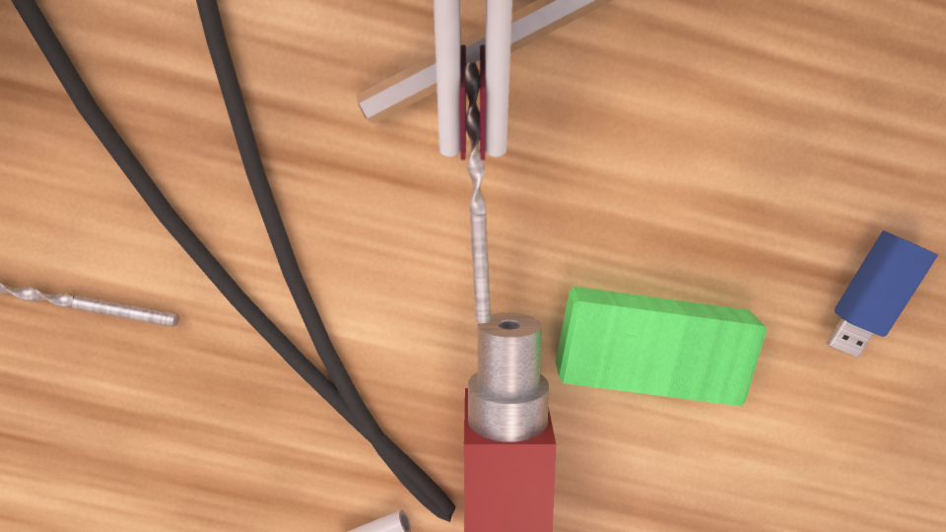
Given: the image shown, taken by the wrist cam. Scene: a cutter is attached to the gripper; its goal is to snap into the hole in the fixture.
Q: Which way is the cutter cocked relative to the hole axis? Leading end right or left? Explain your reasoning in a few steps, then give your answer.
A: Leading end at [483, 321]
50 mm back along its center line: [471, 68]
If it were straight, that would be at [484, 68]
The difference has a component of 13.1 px left
At about 5.49 px/mm, that's 13.1 / 5.49 = 2.4 mm
Its back end leans asin(2.4 / 50) = 3° that way, so its leading end points right
=> Right
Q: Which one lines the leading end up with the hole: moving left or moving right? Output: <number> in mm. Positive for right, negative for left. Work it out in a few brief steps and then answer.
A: Leading end at [483, 321], hole at [509, 324]
Gap along the axis ≈ 1.5 mm
Pushed straight in, it lands at [483, 328]
Its miss has a component of 26.4 px left
Scale that way ≈ 4.84 px/mm
Offset = 26.4 / 4.84 = 5.5 mm
=> 5.5
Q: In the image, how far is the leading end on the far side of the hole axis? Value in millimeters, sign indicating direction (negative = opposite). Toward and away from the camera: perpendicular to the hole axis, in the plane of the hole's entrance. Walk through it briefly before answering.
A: Leading end at [483, 321], hole at [509, 324]
Gap along the axis ≈ 1.5 mm
Pushed straight in, it lands at [483, 328]
Its miss has a component of 4.3 px towards the camera
Scale that way ≈ 1.9 px/mm
Offset = 4.3 / 1.9 = 2.3 mm
=> -2.3
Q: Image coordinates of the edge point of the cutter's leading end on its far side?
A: [483, 318]
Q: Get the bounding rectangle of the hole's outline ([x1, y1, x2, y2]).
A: [498, 320, 520, 328]
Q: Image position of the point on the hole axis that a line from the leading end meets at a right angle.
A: [509, 317]
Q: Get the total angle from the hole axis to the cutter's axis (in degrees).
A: 3
